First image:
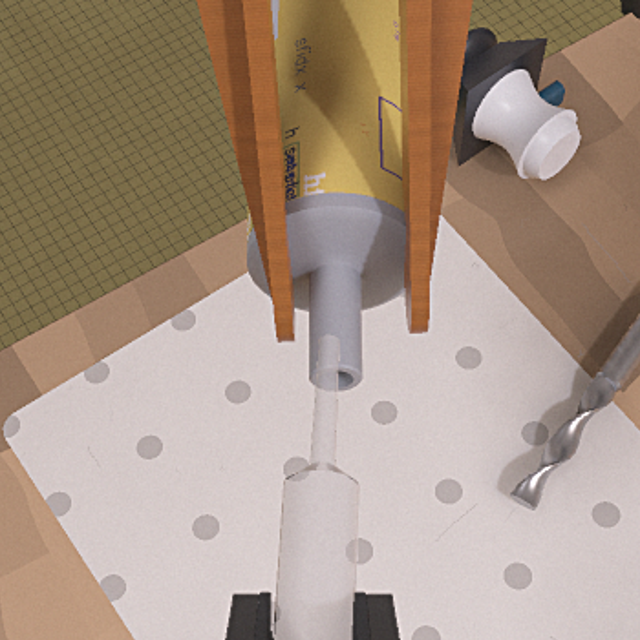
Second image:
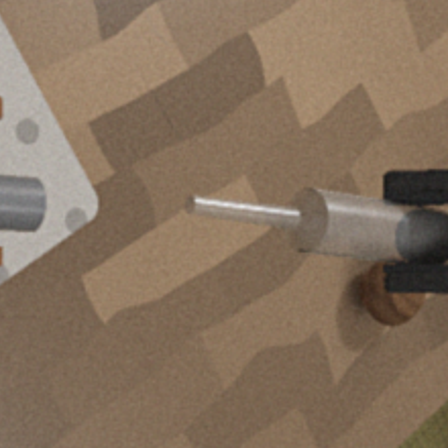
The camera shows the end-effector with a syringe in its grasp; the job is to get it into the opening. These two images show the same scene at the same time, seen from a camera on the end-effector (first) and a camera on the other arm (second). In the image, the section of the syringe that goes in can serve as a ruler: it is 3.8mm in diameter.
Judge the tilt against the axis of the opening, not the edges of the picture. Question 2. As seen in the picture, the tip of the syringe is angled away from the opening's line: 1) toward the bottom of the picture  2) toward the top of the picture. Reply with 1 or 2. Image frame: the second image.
2

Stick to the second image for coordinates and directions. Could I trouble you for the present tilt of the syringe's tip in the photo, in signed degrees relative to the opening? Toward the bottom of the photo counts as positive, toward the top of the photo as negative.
-3°

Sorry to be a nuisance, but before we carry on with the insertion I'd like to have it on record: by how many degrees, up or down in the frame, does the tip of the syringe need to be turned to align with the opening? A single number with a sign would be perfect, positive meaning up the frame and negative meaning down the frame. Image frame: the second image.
-3°

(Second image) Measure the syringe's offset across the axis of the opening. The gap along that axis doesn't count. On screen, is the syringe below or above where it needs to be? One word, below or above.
above

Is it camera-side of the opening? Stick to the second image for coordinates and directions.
Yes.

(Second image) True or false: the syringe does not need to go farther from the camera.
False

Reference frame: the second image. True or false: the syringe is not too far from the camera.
True
